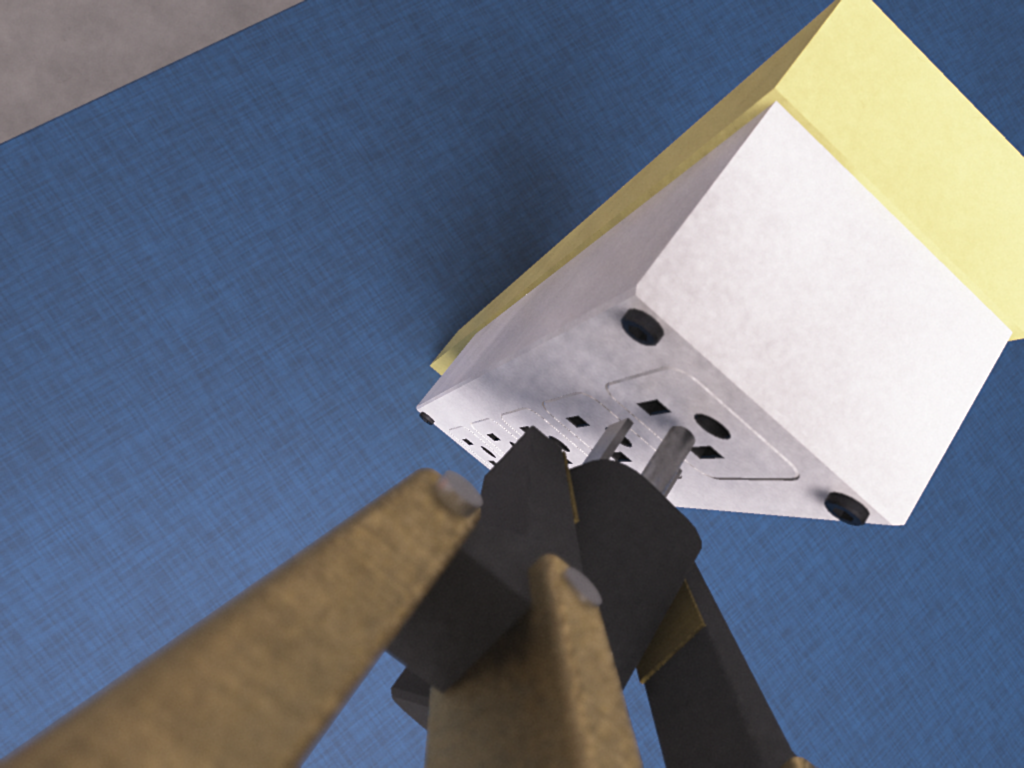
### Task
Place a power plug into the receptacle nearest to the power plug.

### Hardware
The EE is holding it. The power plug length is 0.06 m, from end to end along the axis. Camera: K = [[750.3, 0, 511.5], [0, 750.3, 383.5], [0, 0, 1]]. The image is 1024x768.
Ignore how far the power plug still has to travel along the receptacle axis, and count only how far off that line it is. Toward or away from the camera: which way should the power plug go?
Toward the camera
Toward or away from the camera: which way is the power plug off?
Away from the camera
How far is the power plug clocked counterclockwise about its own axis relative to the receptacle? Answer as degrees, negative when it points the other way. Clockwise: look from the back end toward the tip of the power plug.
-1
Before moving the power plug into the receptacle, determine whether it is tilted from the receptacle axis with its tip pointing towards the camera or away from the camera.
Away
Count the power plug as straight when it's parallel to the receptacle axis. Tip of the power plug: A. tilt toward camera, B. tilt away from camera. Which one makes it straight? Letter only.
A
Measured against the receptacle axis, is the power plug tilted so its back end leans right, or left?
Right
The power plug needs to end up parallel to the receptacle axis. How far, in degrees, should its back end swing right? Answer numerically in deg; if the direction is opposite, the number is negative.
-2
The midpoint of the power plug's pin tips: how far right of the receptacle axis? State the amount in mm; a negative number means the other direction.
-3.2
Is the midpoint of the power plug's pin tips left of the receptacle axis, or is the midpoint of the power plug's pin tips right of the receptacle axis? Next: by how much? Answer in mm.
Left, 3.2 mm
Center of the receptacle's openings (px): [694, 428]
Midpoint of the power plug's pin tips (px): [663, 440]
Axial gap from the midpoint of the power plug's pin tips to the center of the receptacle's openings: 3.5 mm
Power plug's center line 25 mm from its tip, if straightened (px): [582, 556]
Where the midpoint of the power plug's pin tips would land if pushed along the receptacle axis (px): [673, 425]
